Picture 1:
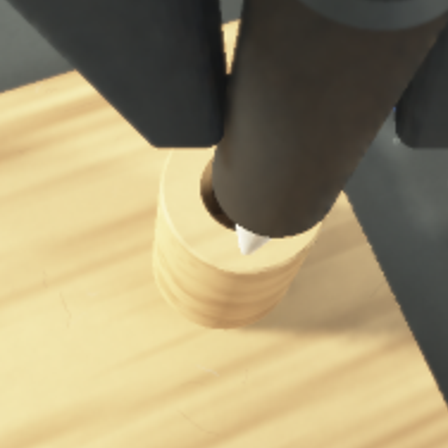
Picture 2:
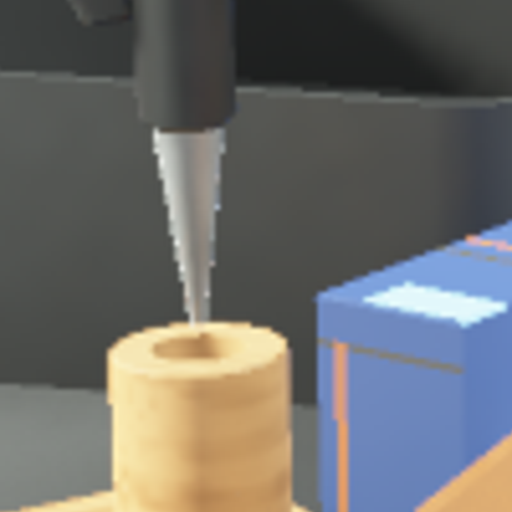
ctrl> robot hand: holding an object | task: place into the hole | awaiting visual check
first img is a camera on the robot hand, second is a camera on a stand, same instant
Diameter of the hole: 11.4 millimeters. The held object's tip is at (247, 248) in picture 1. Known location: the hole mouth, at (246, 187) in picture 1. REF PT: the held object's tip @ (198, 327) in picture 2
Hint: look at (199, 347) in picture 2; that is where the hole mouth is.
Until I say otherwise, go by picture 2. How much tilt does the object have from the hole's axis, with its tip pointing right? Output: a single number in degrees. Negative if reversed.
+1

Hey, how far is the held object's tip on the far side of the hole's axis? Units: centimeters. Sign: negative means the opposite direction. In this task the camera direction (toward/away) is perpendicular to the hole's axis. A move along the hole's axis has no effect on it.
-0.93

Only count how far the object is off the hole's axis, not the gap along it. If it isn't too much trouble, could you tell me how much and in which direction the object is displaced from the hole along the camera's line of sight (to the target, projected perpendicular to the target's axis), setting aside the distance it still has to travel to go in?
9.3 mm toward the camera

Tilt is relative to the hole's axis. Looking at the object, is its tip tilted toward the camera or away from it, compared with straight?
away

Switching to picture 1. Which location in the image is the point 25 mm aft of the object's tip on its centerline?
(273, 181)

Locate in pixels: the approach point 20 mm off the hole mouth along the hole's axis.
(268, 120)

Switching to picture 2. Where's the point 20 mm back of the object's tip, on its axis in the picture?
(190, 169)

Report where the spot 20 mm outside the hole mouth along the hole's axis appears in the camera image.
(194, 189)

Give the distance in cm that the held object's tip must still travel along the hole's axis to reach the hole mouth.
0.55 cm

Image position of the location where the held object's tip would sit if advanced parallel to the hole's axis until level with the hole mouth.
(199, 371)

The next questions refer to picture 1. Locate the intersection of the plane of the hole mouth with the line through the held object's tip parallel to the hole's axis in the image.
(242, 262)
